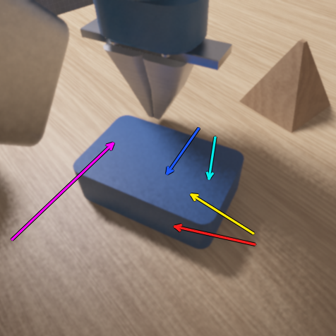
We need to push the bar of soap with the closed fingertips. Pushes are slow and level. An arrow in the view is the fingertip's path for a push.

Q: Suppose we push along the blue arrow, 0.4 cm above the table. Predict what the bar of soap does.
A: It slides along with almost no turn.
